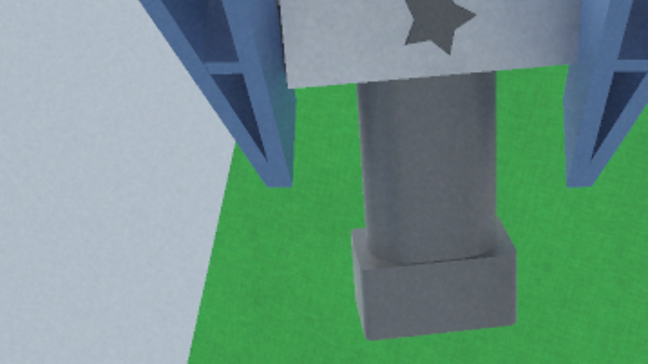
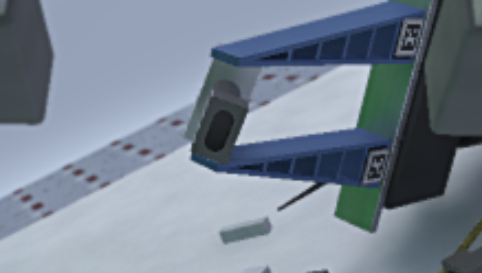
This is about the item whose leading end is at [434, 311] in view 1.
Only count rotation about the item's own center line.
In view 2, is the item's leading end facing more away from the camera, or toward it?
Toward
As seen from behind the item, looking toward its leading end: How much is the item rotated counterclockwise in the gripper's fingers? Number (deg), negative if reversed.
10
